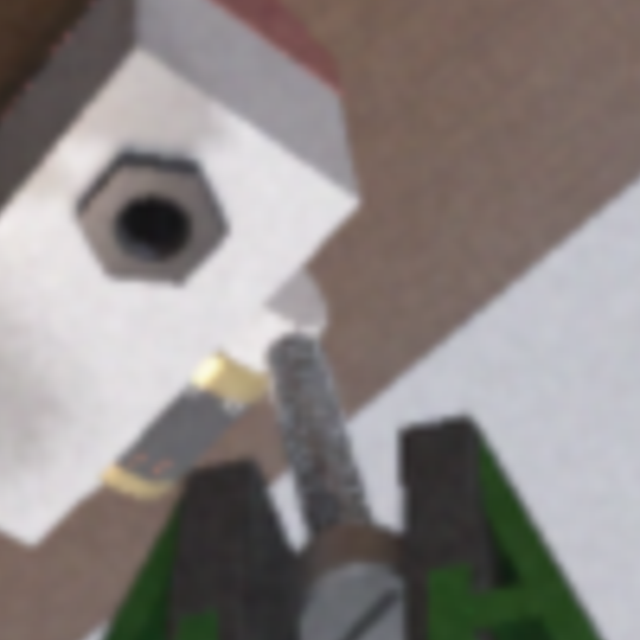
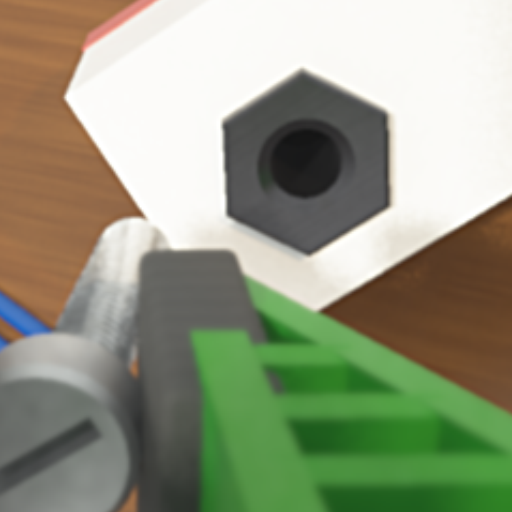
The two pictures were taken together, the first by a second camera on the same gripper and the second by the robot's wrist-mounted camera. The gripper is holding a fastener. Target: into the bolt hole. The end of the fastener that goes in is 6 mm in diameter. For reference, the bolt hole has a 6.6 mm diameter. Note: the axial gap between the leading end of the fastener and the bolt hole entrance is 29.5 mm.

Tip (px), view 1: (293, 355)
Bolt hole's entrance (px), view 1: (152, 228)
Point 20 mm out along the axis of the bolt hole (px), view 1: (153, 335)
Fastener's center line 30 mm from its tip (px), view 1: (347, 554)
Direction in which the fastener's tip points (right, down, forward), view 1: [-0.17, -0.59, 0.79]
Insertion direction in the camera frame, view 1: [-0.09, -0.65, 0.76]
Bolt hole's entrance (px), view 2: (306, 166)
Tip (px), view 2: (136, 253)
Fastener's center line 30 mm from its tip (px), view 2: (67, 402)
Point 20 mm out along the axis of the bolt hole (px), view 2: (314, 224)
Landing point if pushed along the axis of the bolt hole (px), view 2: (152, 165)
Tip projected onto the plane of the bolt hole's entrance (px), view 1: (274, 193)
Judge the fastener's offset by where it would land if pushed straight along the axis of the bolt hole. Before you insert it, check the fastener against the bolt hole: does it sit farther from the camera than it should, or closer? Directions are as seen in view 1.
Closer
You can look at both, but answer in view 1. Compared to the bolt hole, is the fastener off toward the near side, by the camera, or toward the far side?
Toward the near side, 4 mm.
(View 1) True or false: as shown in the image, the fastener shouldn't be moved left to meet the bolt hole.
False
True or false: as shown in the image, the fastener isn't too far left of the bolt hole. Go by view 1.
True
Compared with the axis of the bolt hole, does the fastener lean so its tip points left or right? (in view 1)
Left
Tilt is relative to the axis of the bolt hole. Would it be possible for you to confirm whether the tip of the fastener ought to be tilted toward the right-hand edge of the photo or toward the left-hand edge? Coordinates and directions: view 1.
It ought to be tilted toward the right-hand edge.
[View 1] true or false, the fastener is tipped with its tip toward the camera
false
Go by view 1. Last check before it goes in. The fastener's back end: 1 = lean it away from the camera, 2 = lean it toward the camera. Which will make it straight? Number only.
1
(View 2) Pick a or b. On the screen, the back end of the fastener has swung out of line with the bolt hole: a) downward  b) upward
a
